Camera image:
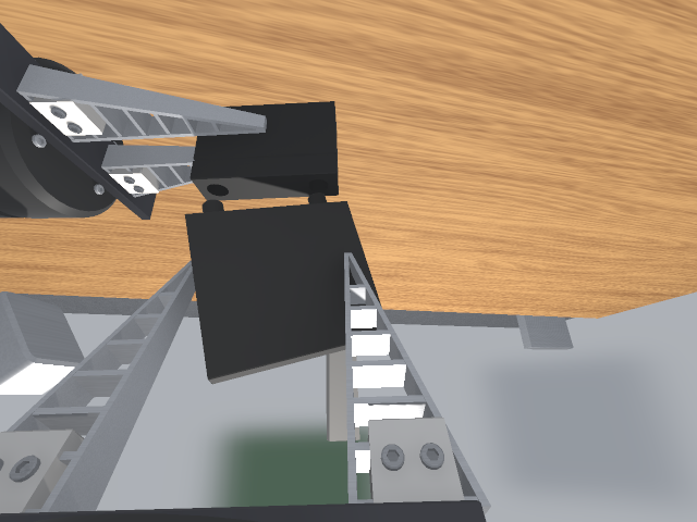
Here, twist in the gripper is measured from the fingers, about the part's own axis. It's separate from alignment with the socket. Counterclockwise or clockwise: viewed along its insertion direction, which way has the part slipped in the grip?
It has slipped clockwise in the grip.

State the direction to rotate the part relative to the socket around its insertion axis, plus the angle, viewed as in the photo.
counterclockwise, 18°

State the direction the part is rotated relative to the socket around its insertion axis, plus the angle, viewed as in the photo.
clockwise, 18°

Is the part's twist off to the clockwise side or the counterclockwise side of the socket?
clockwise

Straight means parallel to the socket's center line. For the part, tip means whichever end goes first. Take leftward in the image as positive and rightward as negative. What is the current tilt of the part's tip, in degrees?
14°

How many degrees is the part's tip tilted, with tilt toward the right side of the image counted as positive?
-14°
